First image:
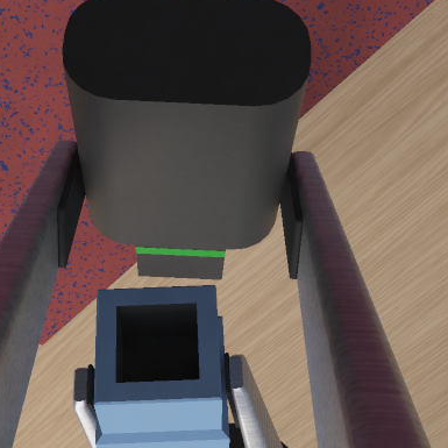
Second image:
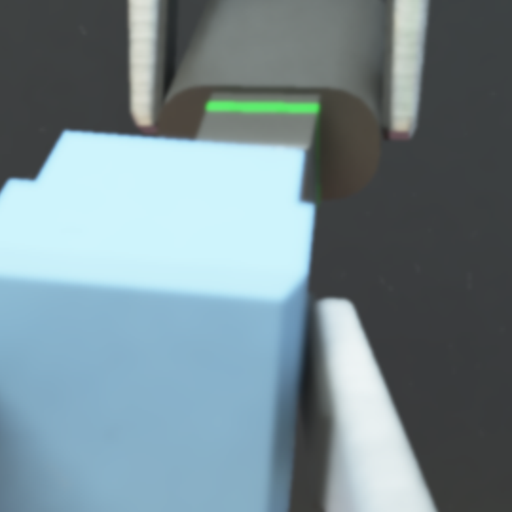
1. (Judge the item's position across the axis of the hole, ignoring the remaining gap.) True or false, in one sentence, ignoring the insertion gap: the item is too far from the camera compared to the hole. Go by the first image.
True, it is too far from the camera.

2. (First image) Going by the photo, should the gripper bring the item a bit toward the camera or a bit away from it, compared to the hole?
A bit toward the camera, 5 mm.

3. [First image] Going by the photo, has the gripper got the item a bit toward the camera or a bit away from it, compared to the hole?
A bit away from the camera, 5 mm.

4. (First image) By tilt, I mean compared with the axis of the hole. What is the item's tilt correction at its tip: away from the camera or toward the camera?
The tip needs 6° toward the camera.

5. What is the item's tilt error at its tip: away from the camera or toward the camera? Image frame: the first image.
The tip is off by 6° away from the camera.

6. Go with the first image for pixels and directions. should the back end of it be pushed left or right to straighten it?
left

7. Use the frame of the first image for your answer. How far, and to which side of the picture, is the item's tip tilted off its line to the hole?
2° to the left

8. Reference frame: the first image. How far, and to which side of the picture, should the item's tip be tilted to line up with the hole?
2° to the right

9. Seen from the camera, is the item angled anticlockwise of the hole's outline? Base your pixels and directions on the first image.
No

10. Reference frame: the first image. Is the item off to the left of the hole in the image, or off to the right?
It's off to the right.

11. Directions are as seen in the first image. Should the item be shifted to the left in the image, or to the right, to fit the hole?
It should be shifted to the left.

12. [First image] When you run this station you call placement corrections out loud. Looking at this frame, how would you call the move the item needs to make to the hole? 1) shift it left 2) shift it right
1
